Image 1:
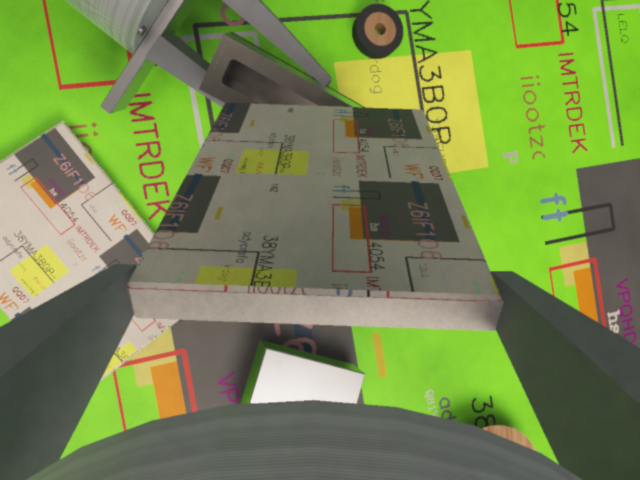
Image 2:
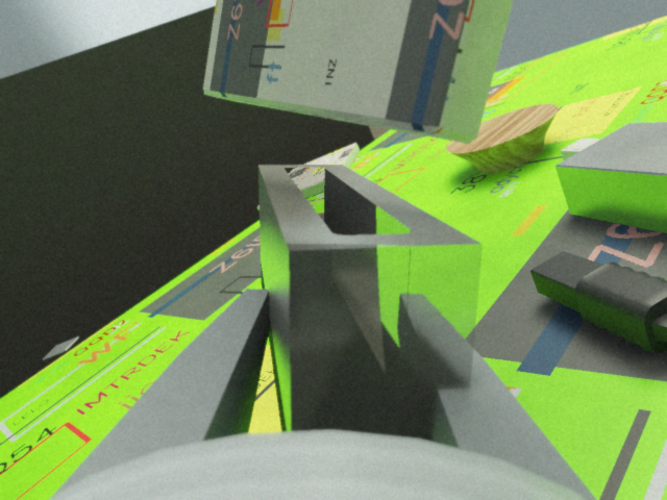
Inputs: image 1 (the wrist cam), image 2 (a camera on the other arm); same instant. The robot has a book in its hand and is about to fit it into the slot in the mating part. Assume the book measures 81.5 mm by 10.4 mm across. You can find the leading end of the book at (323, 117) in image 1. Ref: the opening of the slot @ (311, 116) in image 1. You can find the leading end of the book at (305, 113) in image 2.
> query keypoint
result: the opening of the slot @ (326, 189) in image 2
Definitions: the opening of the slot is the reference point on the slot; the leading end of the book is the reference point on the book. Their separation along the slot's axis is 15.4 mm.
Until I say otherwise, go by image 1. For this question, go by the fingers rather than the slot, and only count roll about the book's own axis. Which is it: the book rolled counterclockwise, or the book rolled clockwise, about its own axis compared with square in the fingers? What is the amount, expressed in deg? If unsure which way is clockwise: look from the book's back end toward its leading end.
0°

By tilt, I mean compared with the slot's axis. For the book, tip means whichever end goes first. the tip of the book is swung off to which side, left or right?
right

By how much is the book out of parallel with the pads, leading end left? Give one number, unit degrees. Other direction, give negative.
-1

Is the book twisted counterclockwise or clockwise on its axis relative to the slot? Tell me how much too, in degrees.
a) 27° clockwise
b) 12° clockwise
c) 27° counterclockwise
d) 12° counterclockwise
c

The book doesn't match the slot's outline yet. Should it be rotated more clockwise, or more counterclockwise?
It should be rotated more clockwise.

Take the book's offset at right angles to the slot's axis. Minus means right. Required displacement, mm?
4 mm

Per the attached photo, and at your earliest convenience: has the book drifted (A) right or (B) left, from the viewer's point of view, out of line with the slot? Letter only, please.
A

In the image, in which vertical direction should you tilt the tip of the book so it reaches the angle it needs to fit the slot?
Down

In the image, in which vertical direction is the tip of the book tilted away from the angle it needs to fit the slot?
Up

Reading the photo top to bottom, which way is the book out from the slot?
Toward the top

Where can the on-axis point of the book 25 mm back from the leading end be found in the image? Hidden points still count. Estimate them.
(322, 141)

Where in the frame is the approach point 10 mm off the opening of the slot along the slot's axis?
(312, 121)

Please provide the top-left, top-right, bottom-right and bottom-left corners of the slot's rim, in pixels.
(231, 57), (396, 148), (383, 170), (220, 82)

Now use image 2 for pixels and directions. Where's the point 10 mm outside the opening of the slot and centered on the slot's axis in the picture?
(327, 140)

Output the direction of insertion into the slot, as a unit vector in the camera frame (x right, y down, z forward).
[-0.01, 0.97, 0.26]

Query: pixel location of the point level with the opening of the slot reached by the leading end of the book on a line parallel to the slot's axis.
(305, 187)

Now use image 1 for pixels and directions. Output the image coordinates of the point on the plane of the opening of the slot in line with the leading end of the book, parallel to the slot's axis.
(321, 111)

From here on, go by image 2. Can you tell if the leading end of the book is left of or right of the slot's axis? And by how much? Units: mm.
4 mm left

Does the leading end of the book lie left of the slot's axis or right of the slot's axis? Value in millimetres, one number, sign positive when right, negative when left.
-4
